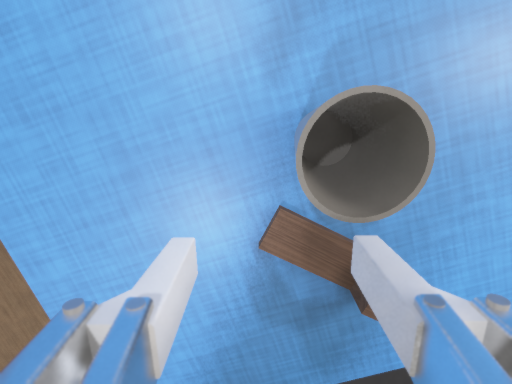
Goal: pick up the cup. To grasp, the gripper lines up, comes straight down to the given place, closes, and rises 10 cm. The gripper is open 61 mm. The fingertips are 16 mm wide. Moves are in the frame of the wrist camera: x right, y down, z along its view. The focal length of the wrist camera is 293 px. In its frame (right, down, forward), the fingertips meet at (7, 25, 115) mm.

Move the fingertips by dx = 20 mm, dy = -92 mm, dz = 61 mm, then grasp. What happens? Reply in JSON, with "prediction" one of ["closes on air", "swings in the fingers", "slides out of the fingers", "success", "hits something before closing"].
{"prediction": "hits something before closing"}

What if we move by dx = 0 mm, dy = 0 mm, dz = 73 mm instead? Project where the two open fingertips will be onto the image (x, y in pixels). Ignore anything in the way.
(219, 231) and (314, 230)

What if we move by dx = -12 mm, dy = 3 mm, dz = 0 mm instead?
(165, 263) and (321, 262)

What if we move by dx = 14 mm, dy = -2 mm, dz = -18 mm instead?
(229, 261) and (414, 259)

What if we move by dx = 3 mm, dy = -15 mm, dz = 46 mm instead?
(219, 210) and (330, 209)

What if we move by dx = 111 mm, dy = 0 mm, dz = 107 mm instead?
(372, 225) and (453, 224)

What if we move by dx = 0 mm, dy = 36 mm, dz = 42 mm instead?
(212, 306) and (326, 305)

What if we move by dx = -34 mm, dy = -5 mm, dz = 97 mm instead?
(176, 219) and (260, 218)

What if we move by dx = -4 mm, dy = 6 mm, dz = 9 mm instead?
(192, 265) and (336, 263)
